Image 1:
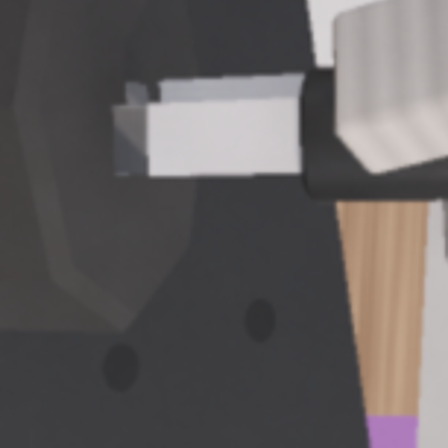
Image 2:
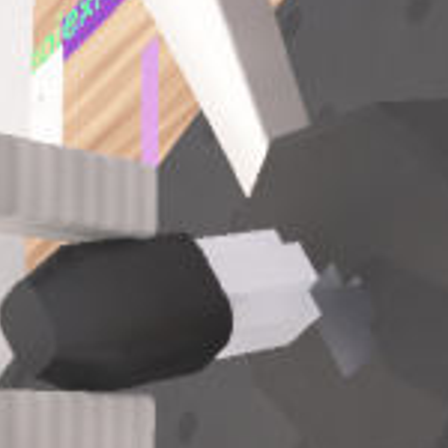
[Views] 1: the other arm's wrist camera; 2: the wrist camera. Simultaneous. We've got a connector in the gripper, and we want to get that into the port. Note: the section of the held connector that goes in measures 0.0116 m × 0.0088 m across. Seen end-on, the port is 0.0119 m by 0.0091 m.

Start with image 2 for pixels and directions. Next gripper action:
Move the connector 5.1 mm down in the image and 2.5 mm closer to the camera. Then slide it straight in.
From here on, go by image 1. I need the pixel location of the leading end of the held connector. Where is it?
(169, 140)
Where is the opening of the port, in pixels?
(138, 140)
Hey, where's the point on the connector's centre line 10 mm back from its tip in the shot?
(268, 136)
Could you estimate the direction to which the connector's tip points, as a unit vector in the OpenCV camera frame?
[-0.91, 0.01, 0.40]
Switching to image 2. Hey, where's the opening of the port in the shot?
(339, 321)
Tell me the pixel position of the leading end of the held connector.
(283, 286)
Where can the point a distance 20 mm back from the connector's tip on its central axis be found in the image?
(153, 308)
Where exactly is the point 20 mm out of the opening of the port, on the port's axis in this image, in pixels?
(216, 345)
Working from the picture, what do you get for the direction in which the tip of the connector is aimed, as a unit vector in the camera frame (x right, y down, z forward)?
[0.68, -0.18, 0.71]
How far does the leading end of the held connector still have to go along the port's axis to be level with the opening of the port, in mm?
5.6 mm
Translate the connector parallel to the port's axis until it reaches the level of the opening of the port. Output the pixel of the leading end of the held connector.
(316, 281)
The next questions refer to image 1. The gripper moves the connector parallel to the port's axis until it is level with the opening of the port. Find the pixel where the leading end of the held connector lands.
(115, 141)
